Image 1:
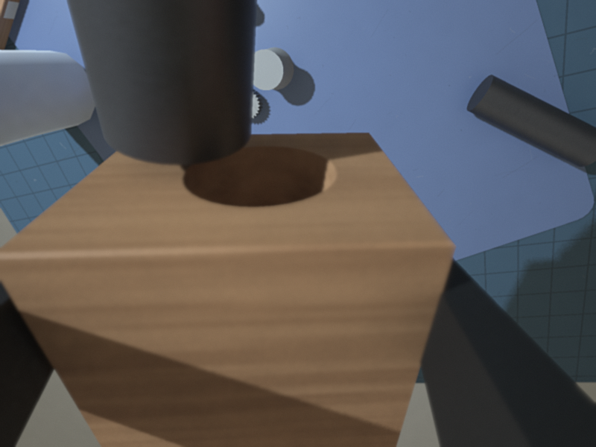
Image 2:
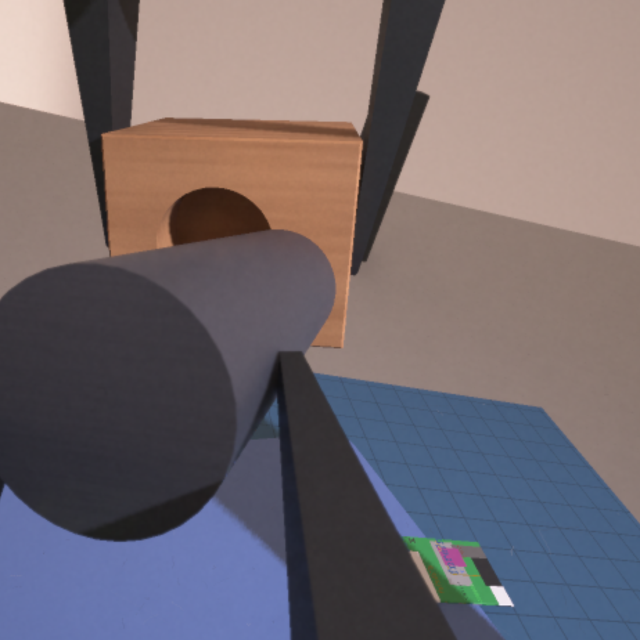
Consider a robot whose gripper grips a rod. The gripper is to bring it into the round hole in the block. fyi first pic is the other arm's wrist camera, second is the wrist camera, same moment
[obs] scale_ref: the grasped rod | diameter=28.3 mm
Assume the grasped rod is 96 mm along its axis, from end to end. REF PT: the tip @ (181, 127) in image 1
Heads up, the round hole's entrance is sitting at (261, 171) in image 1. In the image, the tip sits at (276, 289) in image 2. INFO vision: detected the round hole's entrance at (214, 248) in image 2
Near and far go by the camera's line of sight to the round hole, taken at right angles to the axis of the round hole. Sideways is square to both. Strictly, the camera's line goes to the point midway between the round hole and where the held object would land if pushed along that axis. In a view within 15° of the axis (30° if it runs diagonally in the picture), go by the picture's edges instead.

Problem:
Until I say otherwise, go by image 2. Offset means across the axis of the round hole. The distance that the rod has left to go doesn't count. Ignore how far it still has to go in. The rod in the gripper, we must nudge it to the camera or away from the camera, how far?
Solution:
To the camera, 1.4 mm.

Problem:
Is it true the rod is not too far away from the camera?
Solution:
No

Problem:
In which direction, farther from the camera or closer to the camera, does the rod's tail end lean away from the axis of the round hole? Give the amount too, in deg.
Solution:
Closer, 7°

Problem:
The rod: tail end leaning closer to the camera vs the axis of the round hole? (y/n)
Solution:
Yes

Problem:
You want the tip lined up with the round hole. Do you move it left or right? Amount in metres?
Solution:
Left, 0.0178 m

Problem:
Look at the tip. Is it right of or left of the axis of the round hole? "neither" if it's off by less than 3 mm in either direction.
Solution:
Right
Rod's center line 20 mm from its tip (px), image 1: (169, 14)
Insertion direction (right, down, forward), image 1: [0.00, 0.85, 0.52]
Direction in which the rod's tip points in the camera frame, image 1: [-0.13, 0.74, 0.66]
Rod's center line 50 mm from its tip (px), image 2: (221, 325)
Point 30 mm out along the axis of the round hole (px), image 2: (191, 284)
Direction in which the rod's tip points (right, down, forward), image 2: [0.25, -0.24, 0.94]
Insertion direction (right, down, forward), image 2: [0.13, -0.41, 0.90]
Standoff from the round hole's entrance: 0.0067 m
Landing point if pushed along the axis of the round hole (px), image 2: (278, 281)
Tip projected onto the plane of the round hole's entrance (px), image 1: (186, 158)
